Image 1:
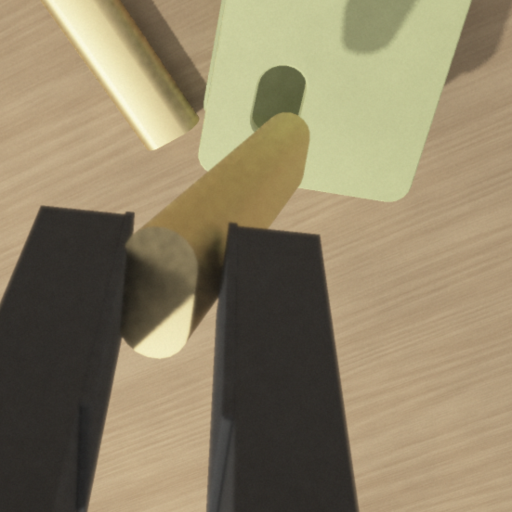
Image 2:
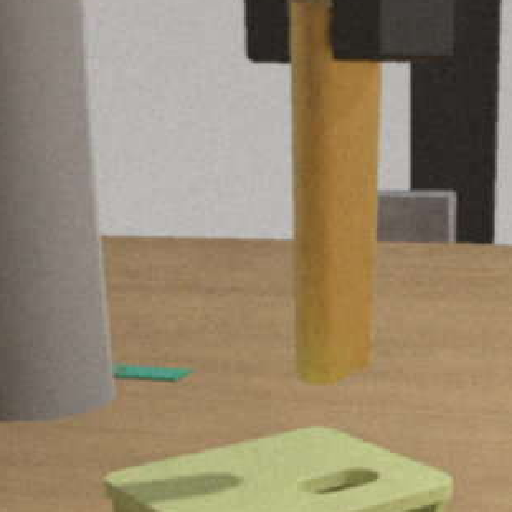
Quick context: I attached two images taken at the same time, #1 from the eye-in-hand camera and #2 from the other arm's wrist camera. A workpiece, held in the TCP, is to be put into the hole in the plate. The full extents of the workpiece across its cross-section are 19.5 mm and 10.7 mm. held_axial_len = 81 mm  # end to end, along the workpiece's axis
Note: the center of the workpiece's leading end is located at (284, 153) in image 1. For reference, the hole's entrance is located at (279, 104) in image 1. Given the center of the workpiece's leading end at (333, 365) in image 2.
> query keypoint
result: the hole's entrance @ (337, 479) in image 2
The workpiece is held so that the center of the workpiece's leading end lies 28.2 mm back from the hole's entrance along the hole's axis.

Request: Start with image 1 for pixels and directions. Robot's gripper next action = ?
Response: Tilt the workpiece's tail end 13.6° right and 14.9° away from the camera, pivoting on its leading end. Roll it 3.5° clockwise, as seen from its tail end. Then guide it straight in.
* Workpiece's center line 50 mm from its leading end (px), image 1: (221, 221)
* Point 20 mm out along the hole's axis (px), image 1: (282, 138)
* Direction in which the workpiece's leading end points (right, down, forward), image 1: [0.27, -0.24, 0.93]
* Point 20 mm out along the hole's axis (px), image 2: (334, 399)
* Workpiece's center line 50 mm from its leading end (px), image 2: (336, 157)
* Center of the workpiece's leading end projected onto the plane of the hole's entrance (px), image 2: (336, 479)
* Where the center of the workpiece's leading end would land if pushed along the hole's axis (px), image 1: (279, 104)
